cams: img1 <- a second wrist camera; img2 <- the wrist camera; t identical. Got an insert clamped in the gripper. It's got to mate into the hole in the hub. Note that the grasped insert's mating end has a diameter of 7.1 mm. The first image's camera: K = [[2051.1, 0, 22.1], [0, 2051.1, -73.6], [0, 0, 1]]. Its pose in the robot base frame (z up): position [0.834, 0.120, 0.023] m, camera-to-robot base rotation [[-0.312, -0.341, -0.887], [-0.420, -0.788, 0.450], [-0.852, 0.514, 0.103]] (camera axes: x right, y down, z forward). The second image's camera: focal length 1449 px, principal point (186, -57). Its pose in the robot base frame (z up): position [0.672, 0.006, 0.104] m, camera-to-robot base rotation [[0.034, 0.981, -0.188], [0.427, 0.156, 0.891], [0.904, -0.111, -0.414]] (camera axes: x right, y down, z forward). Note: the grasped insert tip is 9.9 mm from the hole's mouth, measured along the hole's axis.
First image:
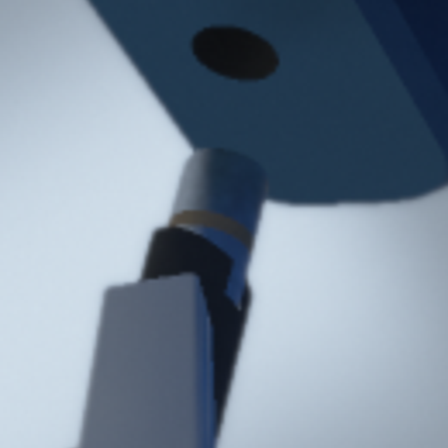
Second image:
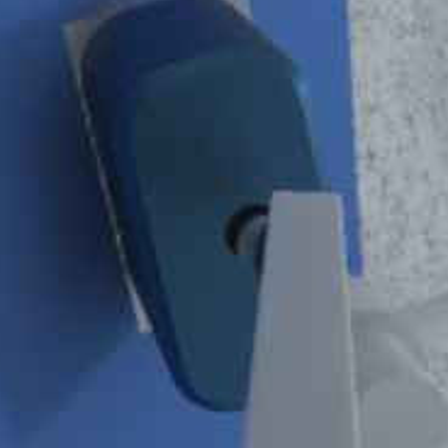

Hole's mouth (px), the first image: (234, 53)
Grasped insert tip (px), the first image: (227, 171)
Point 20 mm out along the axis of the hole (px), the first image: (177, 257)
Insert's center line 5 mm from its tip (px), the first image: (213, 224)
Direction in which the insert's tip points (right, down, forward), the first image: [0.27, -0.77, 0.58]
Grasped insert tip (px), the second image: (265, 242)
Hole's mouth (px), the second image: (253, 232)
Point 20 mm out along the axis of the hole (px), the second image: (296, 297)
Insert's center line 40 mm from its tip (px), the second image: (373, 391)
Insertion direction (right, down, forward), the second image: [-0.21, -0.18, 0.96]
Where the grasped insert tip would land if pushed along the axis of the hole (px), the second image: (245, 212)
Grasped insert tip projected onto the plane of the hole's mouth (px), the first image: (253, 74)

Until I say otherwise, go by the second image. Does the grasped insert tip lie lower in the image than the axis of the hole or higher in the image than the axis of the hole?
Higher

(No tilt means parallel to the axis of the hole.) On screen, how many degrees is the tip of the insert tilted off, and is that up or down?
2°, down

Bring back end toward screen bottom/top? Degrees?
Toward screen bottom, 2°

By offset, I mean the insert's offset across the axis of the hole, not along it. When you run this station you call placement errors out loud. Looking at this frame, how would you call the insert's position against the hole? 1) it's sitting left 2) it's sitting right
1

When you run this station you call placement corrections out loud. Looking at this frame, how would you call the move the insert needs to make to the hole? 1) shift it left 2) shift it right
2

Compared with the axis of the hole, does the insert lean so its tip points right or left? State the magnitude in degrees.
0°

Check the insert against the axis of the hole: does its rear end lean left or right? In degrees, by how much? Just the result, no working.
0°

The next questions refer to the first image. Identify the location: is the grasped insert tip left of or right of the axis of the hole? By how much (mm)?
Right, 2 mm

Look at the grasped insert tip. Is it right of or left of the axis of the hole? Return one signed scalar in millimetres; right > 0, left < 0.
2

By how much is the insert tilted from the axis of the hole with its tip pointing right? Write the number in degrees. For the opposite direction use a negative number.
-1

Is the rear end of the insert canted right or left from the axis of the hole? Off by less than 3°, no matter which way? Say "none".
none
